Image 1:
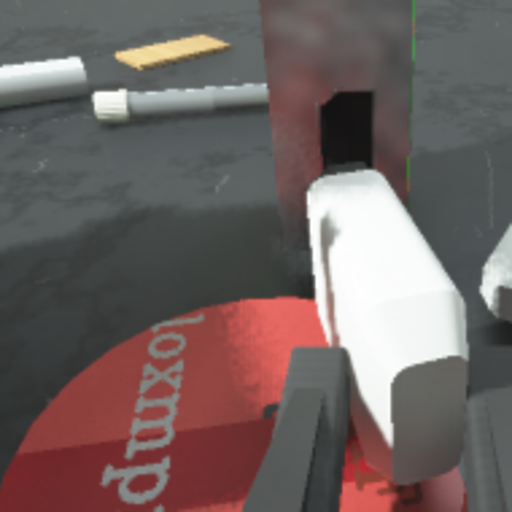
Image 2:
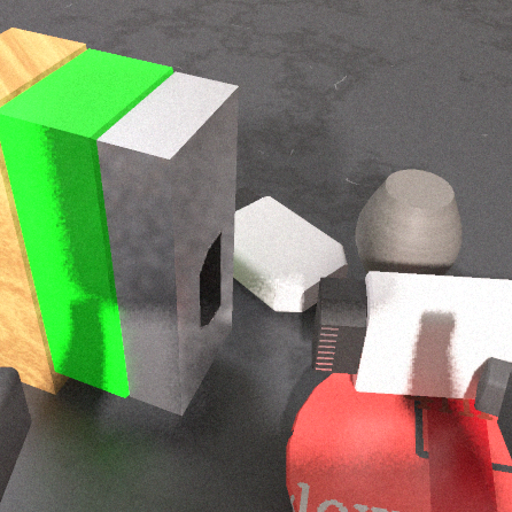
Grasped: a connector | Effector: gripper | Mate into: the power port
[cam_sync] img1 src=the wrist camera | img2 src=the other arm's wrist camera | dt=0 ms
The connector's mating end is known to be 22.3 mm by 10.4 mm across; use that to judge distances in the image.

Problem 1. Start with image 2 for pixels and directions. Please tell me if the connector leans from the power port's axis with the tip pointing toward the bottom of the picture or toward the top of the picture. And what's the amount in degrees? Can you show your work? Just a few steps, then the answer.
Tip at (315, 330)
30 mm back along its center line: (453, 339)
If it were straight, that would be at (454, 374)
The difference has a component of 34.0 px toward the top of the picture
At about 4.75 px/mm, that's 34.0 / 4.75 = 7.2 mm
Its rear end leans asin(7.2 / 30) = 14° that way, so its tip points toward the bottom of the picture
Final answer: down, 14°

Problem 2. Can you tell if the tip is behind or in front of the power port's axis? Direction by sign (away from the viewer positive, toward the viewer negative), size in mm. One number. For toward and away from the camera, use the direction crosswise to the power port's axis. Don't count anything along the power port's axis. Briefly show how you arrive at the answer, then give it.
Image 2: tip at (315, 330), power port at (210, 285)
Image 1: tip at (337, 220), power port at (346, 143)
Let g be the gap along the axis, d the offset away from image 2's camera, and s the offset downward in image 2
s ≈ 2.3 mm
In image 2 it looks 24.8 mm out along the axis: 0.95 g + 0.3 d = 24.8
In image 1 it looks 1.0 mm across the axis (right is positive): 0.81 d - 0.59 s = 1.0
Solving: g = 25.2 mm, d = 2.9 mm
Final answer: +2.9

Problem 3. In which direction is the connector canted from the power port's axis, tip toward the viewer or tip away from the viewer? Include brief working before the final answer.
If it were straight, the connector would be seen about 83° from end-on
It's seen about 94° from end-on
Its rear end leans 94 - 83 = 11° away from the viewer, so its tip points toward the viewer
Final answer: toward
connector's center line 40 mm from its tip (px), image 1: (407, 375)
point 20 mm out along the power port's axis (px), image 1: (338, 188)
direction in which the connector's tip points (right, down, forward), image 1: [-0.31, -0.49, 0.81]
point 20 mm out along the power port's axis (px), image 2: (294, 312)
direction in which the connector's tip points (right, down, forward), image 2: [-1.00, -0.06, 0.02]
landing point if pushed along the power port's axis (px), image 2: (211, 296)
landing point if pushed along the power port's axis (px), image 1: (348, 159)

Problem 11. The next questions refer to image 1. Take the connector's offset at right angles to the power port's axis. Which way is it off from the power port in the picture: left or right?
Right

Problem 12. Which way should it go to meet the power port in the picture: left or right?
Left
